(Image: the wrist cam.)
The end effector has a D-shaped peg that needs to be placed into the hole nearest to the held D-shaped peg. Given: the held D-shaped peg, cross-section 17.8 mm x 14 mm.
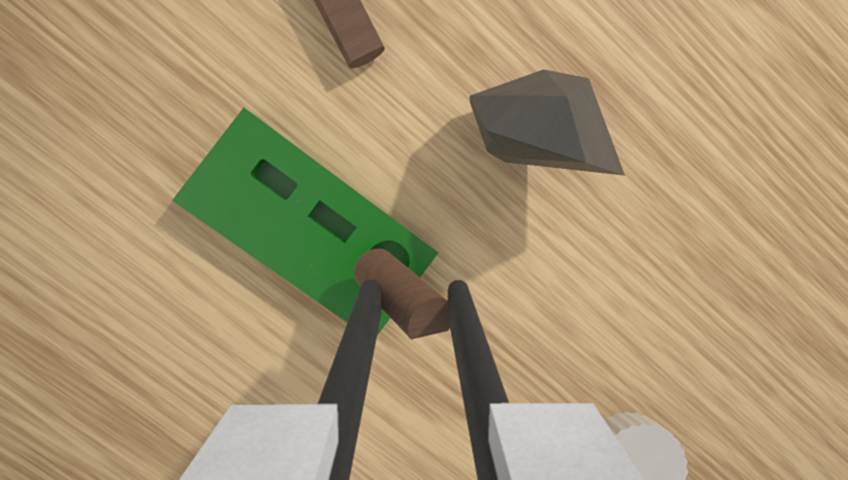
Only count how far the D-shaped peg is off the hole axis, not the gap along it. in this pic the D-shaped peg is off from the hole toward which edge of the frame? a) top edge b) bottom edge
b

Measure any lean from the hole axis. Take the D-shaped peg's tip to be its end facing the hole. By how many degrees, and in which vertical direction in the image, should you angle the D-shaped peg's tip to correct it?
17° down

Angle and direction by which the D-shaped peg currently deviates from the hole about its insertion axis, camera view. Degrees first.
37° counterclockwise

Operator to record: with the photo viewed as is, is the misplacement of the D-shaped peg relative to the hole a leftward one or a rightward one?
Leftward

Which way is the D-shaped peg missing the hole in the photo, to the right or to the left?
It's missing it to the left.

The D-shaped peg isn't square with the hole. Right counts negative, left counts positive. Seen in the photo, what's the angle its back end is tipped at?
-23°

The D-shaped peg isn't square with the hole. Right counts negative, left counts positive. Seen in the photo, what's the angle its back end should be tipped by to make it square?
23°

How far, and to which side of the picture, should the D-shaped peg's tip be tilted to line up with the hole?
23° to the right
